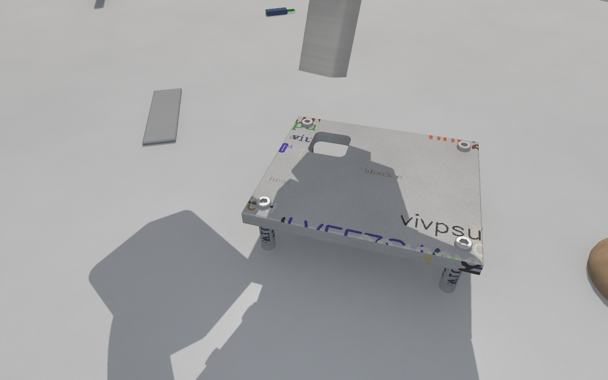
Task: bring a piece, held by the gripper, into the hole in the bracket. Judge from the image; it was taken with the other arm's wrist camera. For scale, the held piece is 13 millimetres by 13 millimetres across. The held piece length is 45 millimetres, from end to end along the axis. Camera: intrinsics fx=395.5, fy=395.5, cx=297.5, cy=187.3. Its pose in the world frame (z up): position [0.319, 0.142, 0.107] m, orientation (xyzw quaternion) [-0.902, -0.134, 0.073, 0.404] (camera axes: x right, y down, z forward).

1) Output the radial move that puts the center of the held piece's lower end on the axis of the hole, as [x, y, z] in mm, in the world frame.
[3.2, 0.2, 0.0]
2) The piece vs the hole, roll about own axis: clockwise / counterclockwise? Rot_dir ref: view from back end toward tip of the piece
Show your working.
Across its tip, its midline runs from (306, 69) to (340, 77)
Matched to the hole, that would run from (304, 69) to (341, 77)
So it's rolled about 15° clockwise
Answer: clockwise
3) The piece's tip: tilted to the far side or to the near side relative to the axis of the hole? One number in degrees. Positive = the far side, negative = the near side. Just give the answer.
-20
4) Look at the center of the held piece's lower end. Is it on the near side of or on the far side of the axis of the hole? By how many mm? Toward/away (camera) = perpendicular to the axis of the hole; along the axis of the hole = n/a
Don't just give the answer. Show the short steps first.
Tip at (322, 73), hole at (329, 143)
Gap along the axis ≈ 28.0 mm
Pushed straight in, it lands at (321, 142)
Its miss has a component of 0.8 px to the far side
Scale that way ≈ 1.52 px/mm
Offset = 0.8 / 1.52 = 0.5 mm
Answer: far side, 0.5 mm
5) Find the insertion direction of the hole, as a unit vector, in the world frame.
[0.00, 0.00, -1.00]
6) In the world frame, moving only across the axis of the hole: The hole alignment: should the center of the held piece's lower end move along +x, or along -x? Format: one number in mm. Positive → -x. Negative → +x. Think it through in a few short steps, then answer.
Move right ≈ 3.2 mm, along [0.97, 0.23, 0.00]
Move to the far side ≈ -0.6 mm, along [-0.23, 0.97, 0.00]
x: 3.2 × 0.97 + -0.6 × -0.23 = 3.2 mm
Answer: -3.2
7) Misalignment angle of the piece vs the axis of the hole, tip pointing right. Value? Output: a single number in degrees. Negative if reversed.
-9
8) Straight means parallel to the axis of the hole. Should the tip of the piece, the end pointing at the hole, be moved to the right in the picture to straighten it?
Yes
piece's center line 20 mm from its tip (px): (334, 8)
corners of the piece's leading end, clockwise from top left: (296, 69), (315, 69), (348, 77), (331, 77)
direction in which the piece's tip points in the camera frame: [-0.16, 0.91, 0.37]
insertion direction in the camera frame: [0.02, 0.75, 0.66]
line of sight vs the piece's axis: 84°
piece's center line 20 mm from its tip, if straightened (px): (323, 10)
